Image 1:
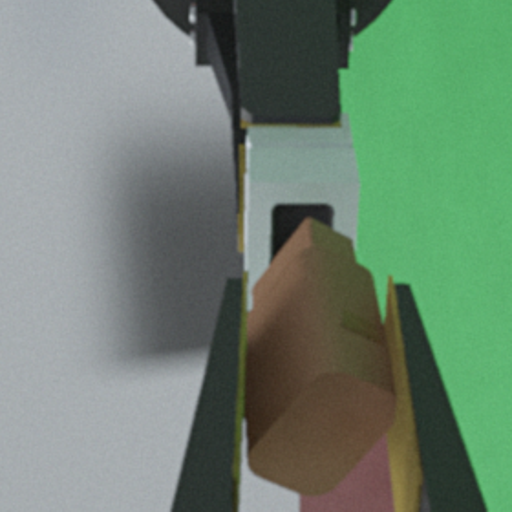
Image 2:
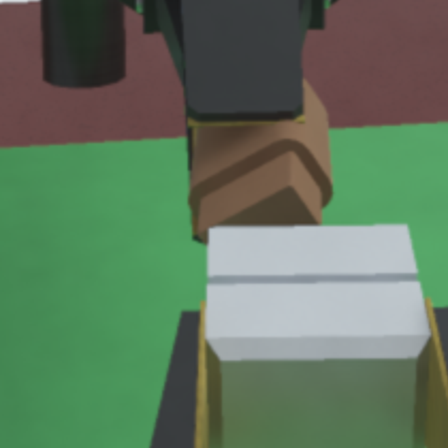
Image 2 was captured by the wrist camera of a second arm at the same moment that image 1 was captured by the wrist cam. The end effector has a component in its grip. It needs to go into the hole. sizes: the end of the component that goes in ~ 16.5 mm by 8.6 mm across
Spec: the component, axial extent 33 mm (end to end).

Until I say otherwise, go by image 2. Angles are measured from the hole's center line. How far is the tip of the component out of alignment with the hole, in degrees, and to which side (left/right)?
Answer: 2 degrees, left

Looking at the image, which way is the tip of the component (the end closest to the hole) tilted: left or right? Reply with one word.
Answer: left

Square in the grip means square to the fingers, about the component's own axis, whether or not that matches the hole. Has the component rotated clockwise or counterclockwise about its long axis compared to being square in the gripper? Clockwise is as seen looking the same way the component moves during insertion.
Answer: clockwise

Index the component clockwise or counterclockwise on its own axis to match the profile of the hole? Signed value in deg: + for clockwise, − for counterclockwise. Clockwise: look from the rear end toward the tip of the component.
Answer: -31

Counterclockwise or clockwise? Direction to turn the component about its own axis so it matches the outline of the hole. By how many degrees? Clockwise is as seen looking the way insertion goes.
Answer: 31° counterclockwise

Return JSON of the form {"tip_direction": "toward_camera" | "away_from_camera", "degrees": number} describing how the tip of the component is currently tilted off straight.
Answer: {"tip_direction": "toward_camera", "degrees": 2}

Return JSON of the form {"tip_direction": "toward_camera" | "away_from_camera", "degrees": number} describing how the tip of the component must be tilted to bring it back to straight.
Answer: {"tip_direction": "away_from_camera", "degrees": 2}
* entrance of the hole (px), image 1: (300, 248)
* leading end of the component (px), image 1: (301, 262)
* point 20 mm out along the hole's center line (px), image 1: (306, 332)
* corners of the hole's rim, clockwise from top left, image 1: (275, 205), (330, 206), (325, 290), (271, 289)
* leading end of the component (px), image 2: (259, 230)
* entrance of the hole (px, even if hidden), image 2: (307, 283)
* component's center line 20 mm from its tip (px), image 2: (261, 161)
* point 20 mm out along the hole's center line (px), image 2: (300, 201)
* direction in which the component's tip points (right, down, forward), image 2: [-0.03, 0.35, -0.93]
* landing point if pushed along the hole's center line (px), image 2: (260, 279)
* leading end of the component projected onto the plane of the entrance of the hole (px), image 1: (298, 217)
